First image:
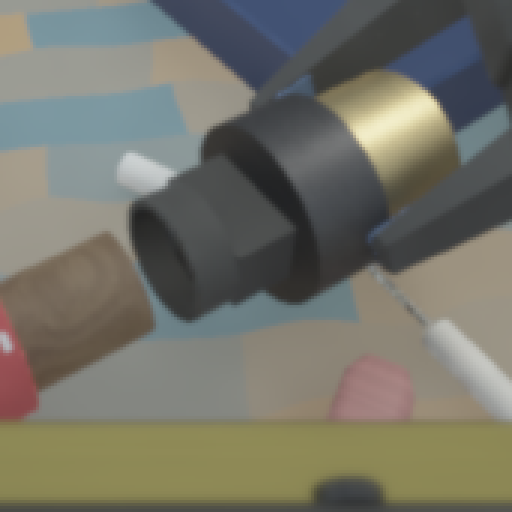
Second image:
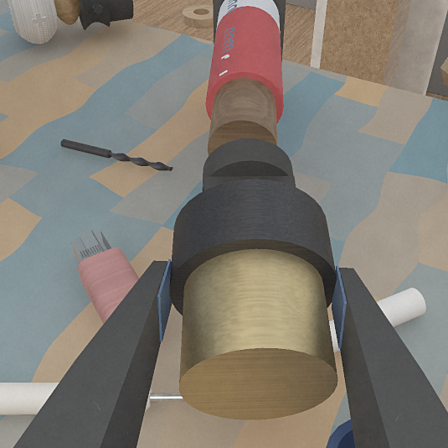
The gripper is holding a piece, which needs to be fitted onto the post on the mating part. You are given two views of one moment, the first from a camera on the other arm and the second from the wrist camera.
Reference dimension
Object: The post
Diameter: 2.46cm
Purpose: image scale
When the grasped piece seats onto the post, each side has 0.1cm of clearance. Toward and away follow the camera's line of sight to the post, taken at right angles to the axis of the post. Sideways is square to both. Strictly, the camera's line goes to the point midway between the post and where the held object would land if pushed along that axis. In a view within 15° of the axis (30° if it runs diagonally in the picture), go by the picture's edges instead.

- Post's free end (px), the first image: (127, 281)
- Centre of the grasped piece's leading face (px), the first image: (161, 261)
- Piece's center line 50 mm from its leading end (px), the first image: (325, 178)
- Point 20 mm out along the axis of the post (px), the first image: (202, 242)
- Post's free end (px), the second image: (242, 150)
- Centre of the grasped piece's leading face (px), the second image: (247, 172)
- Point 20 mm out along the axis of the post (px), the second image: (240, 186)
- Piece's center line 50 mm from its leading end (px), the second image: (254, 296)
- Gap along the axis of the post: 9.9 mm
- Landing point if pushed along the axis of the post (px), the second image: (248, 155)
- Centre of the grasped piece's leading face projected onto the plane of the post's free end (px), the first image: (123, 280)
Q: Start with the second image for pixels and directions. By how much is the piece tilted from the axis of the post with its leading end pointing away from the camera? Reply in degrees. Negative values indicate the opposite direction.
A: -6
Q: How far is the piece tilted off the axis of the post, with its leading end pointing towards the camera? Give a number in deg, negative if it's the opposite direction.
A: +6
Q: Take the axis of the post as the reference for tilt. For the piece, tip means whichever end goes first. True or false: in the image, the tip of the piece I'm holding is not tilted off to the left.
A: False
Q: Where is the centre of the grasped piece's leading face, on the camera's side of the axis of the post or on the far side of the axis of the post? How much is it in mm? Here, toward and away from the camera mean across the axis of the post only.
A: Far side, 2.1 mm
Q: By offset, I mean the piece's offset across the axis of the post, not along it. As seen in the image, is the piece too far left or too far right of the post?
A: Too far right
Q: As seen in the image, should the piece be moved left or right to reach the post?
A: Left
